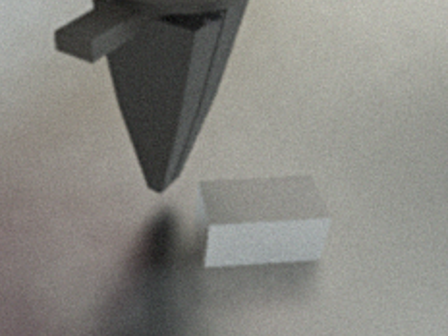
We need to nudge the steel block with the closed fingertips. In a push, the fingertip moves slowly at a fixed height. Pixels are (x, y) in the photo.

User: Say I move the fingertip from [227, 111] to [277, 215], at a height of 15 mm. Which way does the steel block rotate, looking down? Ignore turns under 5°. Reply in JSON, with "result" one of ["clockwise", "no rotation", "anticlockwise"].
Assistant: {"result": "clockwise"}

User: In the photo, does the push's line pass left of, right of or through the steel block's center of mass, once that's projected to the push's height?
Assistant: Right of it

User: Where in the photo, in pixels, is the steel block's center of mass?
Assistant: [258, 220]
